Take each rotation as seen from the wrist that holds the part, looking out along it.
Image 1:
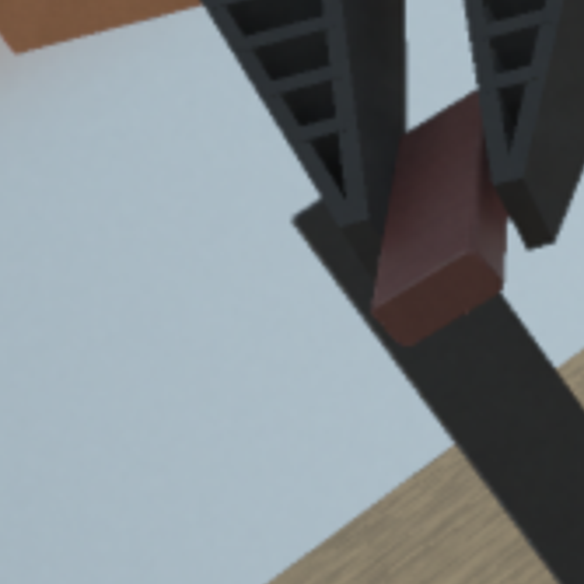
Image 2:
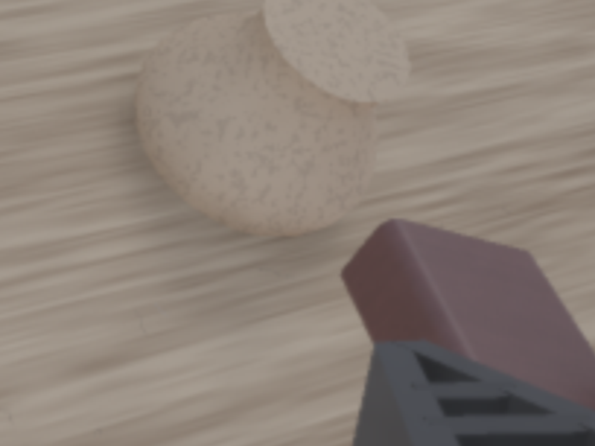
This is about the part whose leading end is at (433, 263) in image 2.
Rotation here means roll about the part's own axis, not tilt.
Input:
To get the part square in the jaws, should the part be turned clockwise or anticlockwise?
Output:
Anticlockwise
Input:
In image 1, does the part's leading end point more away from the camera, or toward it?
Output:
Toward
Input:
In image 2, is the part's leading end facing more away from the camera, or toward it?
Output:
Away
